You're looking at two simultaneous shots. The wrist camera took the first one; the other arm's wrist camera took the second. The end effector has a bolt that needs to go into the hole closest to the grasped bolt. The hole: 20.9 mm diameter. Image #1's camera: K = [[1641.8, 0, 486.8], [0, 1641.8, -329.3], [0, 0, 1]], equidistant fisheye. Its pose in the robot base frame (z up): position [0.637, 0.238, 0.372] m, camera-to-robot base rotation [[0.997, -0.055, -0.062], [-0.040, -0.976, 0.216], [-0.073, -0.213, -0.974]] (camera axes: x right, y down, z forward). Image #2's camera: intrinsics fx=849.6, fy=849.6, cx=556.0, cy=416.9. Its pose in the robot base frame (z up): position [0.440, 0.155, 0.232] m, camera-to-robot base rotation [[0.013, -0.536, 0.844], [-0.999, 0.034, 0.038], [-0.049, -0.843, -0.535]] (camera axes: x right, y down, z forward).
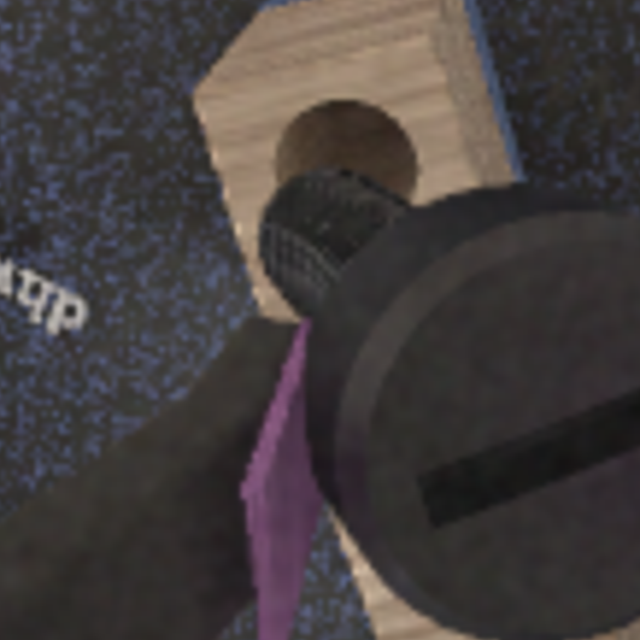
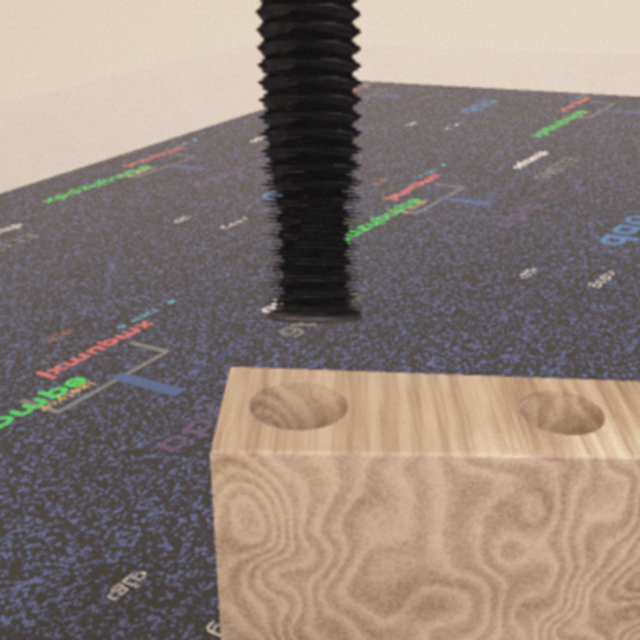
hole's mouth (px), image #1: (346, 168)
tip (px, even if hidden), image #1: (328, 237)
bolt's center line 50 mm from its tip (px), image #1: (431, 325)
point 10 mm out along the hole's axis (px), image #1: (338, 188)
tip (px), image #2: (315, 319)
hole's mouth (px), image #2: (299, 405)
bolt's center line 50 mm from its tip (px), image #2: (310, 64)
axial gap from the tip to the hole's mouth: 21.4 mm
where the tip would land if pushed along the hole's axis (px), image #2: (314, 408)
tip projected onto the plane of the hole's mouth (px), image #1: (345, 190)
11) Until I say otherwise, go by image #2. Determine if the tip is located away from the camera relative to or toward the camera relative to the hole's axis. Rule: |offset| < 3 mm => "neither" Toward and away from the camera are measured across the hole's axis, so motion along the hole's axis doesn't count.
neither
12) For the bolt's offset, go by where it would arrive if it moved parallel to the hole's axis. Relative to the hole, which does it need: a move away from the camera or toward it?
away
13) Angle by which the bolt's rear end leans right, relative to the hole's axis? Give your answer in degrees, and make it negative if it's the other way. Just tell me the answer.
-2
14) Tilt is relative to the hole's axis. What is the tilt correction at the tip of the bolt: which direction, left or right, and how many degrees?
Left, 2°
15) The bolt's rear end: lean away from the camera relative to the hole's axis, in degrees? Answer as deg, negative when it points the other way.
20
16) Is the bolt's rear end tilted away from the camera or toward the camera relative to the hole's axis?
away
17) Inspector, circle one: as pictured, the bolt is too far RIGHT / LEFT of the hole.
Right
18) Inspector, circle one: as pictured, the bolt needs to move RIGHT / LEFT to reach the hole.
Left
